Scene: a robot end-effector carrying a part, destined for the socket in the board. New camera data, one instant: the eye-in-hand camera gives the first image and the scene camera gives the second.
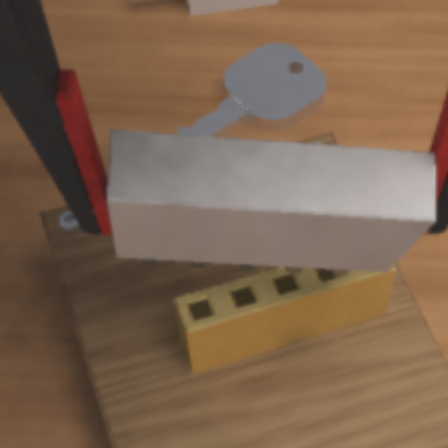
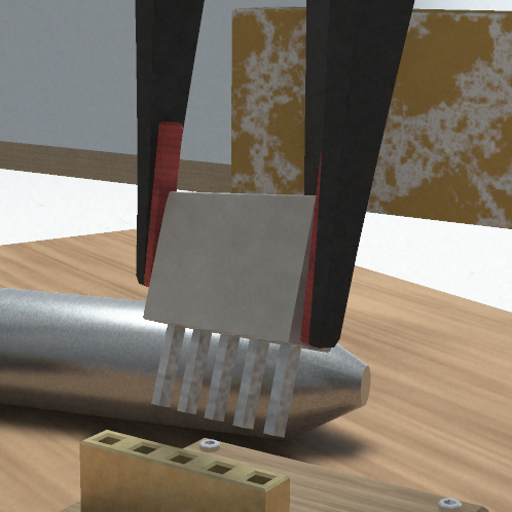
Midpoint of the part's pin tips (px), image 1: (245, 263)
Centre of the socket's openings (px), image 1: (285, 282)
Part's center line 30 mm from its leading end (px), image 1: (267, 199)
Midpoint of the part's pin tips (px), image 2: (213, 419)
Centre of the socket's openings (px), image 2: (181, 457)
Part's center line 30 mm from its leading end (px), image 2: (247, 245)
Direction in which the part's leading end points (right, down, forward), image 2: [-0.19, 0.97, -0.11]
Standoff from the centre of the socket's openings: 8.5 mm
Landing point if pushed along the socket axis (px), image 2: (213, 467)
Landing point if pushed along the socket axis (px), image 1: (246, 292)
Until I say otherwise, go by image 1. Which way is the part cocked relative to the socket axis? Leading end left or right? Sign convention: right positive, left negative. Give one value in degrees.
-7
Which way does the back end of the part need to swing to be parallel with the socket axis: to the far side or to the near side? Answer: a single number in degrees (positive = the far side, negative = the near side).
19
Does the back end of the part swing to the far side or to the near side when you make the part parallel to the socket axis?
Far side
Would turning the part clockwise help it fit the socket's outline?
No.
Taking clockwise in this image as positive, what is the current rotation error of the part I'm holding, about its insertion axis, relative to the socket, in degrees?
+20°
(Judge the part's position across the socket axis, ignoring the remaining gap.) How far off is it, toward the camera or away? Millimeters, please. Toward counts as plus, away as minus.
+2.0 mm
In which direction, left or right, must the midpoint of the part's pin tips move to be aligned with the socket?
Right
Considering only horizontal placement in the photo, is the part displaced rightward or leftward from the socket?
It's displaced leftward.
